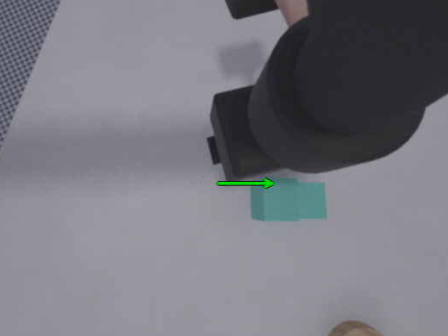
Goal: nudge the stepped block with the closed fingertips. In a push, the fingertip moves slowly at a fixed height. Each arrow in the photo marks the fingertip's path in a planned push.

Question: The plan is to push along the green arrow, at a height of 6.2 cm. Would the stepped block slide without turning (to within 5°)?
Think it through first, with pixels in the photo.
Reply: The push goes from [218, 183] to [272, 183].
In the photo, it goes mostly right.
The center of mass is at [279, 200]. Projected to the push's height, it's at [288, 199].
The push's line passes above the center of mass.
Pushing right, above the center of mass, turns it clockwise.
Answer: No
